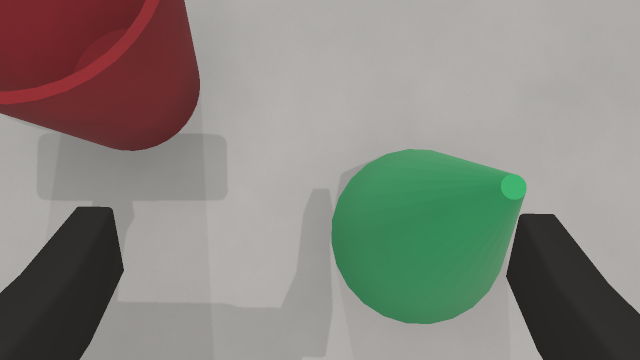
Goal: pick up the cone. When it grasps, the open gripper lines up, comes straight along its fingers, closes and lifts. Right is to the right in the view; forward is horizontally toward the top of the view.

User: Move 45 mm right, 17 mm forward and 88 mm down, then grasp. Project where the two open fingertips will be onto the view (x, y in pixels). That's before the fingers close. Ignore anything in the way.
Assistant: (337, 208) and (557, 212)

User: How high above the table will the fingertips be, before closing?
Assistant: 61 mm

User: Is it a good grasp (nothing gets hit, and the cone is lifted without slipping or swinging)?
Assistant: Yes

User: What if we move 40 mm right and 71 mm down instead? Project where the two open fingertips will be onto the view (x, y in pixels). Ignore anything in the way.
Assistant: (323, 258) and (566, 262)

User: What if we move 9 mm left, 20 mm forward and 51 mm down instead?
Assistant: (148, 182) and (416, 187)
